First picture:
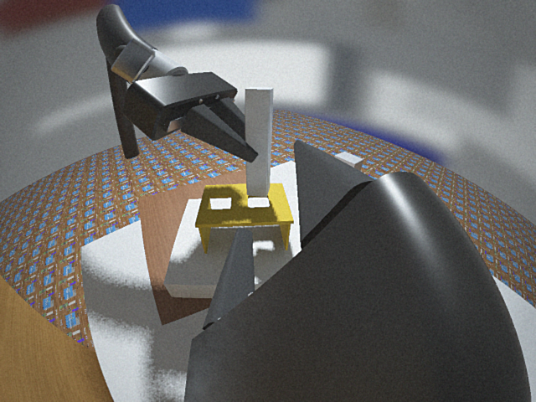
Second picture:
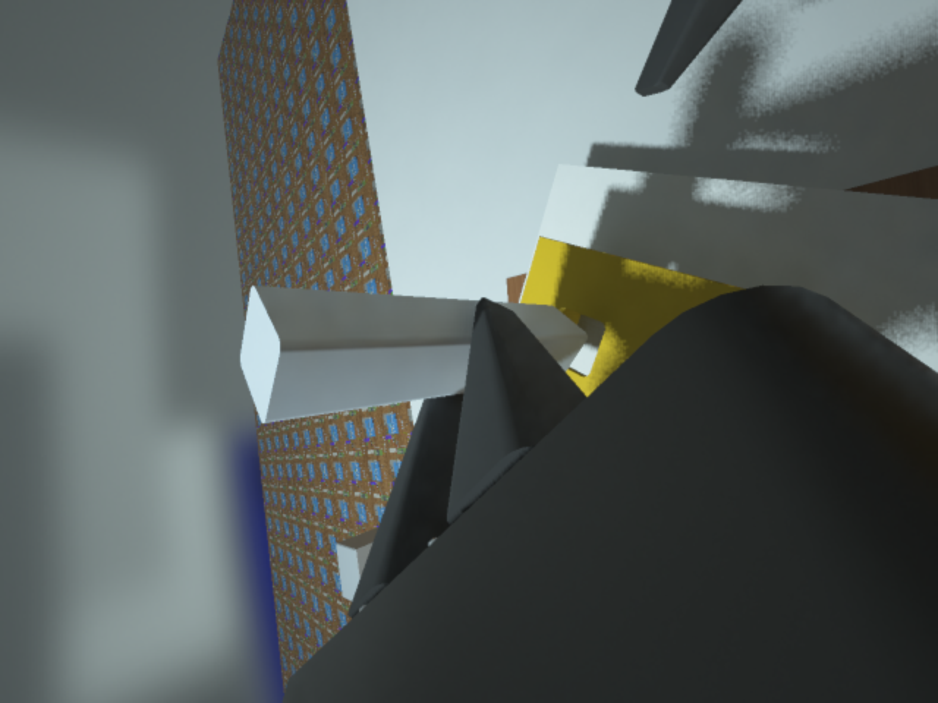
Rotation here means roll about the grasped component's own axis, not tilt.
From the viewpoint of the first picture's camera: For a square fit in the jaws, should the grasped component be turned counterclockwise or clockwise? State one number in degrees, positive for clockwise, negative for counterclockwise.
9
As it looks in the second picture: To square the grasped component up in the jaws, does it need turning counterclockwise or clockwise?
Clockwise
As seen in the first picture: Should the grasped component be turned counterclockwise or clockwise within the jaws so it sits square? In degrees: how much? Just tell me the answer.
Clockwise, 9°
